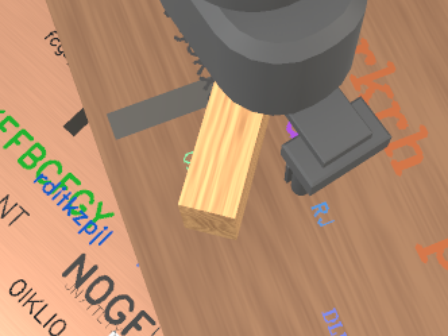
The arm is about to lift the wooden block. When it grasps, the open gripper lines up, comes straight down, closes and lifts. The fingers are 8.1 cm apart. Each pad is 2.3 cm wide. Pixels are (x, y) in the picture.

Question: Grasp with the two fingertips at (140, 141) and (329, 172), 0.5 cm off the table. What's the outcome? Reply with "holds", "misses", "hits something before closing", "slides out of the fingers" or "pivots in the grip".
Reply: holds
